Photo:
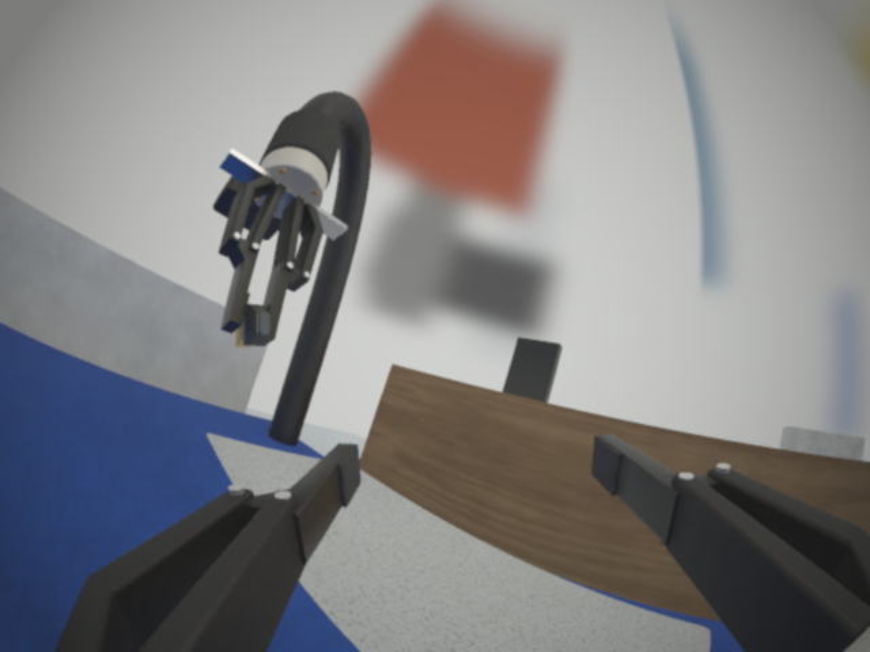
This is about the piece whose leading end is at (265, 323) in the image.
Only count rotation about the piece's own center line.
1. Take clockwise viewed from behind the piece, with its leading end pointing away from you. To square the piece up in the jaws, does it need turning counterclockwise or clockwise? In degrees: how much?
18 degrees counterclockwise

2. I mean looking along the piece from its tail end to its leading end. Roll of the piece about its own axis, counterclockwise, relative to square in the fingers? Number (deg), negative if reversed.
-18
